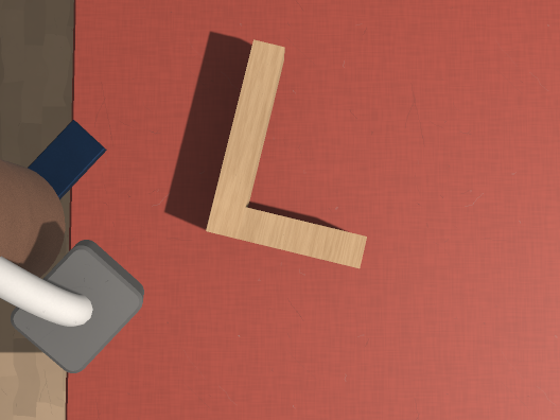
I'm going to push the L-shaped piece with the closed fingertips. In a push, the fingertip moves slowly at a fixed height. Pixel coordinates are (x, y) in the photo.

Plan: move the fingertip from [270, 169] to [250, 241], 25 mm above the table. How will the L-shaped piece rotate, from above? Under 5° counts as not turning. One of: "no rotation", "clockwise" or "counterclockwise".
no rotation
